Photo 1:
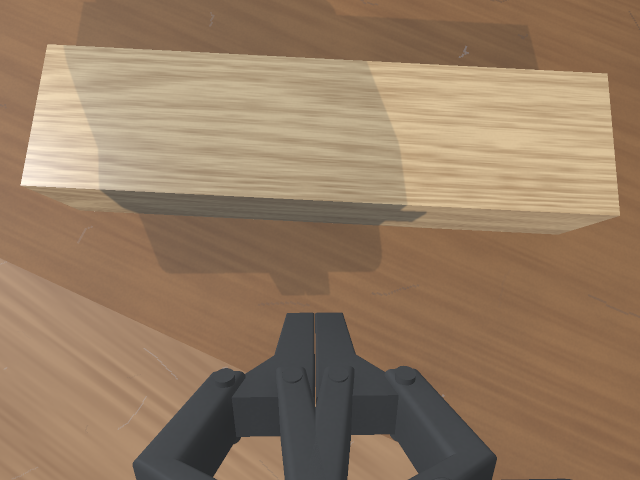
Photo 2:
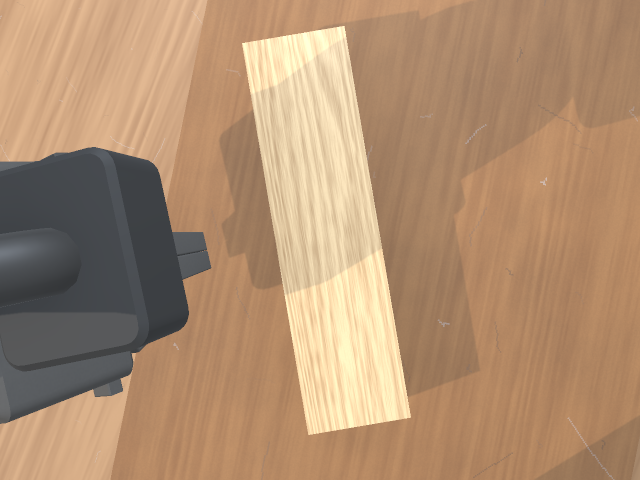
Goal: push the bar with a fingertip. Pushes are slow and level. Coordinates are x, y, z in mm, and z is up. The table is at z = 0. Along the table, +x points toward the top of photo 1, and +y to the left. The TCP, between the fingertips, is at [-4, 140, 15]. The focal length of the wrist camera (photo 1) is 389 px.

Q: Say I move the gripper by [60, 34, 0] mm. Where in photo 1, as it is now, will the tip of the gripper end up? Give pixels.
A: [211, 142]

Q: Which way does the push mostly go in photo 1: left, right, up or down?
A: up

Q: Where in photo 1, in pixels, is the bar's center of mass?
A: [323, 147]

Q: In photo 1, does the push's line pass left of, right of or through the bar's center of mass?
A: Left of it

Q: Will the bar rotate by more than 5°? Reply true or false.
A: true

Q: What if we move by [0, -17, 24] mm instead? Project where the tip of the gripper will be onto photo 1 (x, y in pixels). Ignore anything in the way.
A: [386, 334]

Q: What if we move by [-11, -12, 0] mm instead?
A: [354, 368]

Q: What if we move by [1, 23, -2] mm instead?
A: [239, 325]

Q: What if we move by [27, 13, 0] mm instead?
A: [272, 240]

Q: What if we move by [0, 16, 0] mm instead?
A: [260, 329]
